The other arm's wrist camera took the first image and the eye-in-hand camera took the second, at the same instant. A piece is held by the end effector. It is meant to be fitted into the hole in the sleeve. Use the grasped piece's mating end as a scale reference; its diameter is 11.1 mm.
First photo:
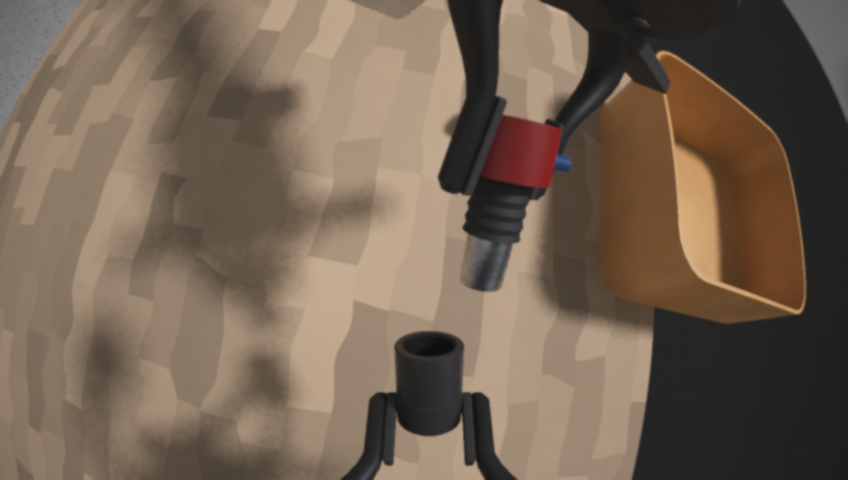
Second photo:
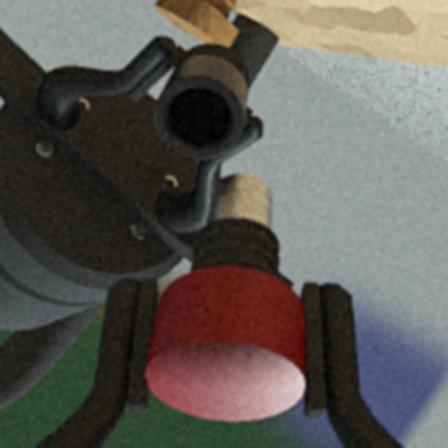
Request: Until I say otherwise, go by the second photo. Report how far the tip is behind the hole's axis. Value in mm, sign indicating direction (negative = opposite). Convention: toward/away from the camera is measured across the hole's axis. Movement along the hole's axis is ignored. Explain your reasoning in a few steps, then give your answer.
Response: The second photo: tip at [241, 195], hole at [198, 118]
The first photo: tip at [480, 282], hole at [429, 344]
Let g be the gap along the axis, d the offset away from the second photo's camera, and s the offset to the right in the second photo
s ≈ 11.0 mm
In the second photo it looks 10.6 mm out along the axis: 0.4 g + 0.91 d - 0.1 s = 10.6
In the first photo it looks 14.9 mm out along the axis: 0.9 g - 0.37 d + 0.23 s = 14.9
Solving: g = 16.1 mm, d = 5.8 mm
=> +5.8
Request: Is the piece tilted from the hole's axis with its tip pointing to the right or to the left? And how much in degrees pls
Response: 3 degrees left
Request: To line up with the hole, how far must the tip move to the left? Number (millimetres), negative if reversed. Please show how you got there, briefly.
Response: Tip at [241, 195], hole at [198, 118]
Gap along the axis ≈ 16.2 mm
Pushed straight in, it lands at [247, 156]
Its miss has a component of 55.8 px to the right
Scale that way ≈ 5.07 px/mm
Offset = 55.8 / 5.07 = 11.0 mm
=> +11.0
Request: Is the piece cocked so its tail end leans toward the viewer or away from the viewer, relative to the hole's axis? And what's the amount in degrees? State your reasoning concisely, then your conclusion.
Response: If it were straight, the piece would be seen about 29° from end-on
It's seen about 42° from end-on
Its tail end leans 42 - 29 = 13° away from the viewer, so its tip points toward the viewer
=> 13 degrees away
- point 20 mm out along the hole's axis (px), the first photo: [429, 267]
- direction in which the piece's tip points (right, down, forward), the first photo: [-0.16, 0.94, 0.32]
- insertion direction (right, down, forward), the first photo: [0.00, 0.99, 0.16]
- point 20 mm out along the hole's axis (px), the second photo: [183, 163]
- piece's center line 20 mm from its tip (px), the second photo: [234, 281]
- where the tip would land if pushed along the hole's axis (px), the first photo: [477, 342]
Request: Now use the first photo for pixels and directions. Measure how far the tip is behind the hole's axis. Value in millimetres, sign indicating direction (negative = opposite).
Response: +1.7
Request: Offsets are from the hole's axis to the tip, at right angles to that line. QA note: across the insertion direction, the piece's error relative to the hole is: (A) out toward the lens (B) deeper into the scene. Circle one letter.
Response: B
